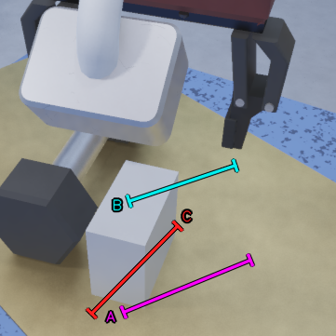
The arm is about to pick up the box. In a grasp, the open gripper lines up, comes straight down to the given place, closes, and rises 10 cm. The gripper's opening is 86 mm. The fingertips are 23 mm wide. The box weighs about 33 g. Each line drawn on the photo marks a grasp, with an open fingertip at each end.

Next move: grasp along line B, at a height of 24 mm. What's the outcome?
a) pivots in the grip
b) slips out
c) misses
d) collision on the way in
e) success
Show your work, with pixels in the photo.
Open fingertips: (129, 201) and (235, 165)
Way in: a finger hits the box at (128, 177).
Answer: d
